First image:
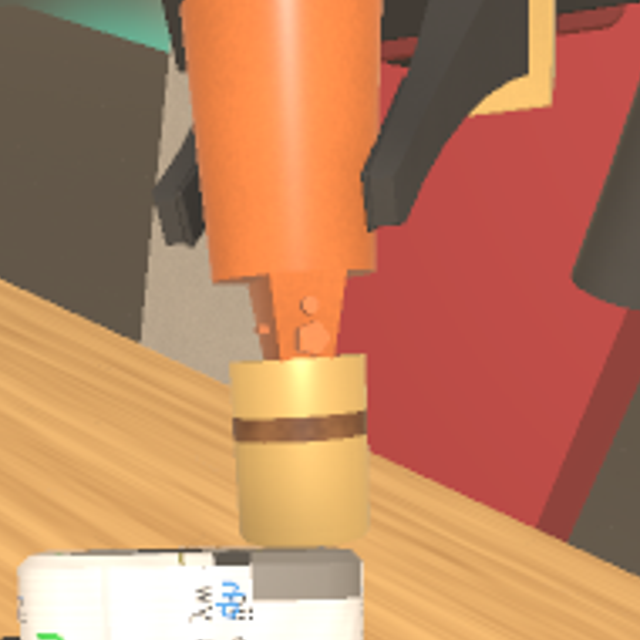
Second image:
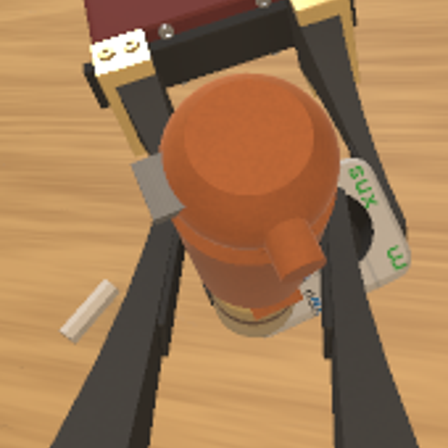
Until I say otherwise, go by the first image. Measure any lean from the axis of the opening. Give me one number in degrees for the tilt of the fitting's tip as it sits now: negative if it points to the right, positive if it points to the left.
-2.8°
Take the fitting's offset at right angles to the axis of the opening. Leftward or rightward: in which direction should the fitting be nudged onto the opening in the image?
Leftward
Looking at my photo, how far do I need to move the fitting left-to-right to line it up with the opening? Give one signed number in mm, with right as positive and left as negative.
-22.8 mm
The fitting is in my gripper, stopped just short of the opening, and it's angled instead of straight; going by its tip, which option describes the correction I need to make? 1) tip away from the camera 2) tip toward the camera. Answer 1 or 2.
2
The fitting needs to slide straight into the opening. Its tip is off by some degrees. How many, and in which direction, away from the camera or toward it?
10.0 degrees, away from the camera.
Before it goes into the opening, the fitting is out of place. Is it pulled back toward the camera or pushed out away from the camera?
Pushed out
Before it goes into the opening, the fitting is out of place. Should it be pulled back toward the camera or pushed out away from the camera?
Pulled back
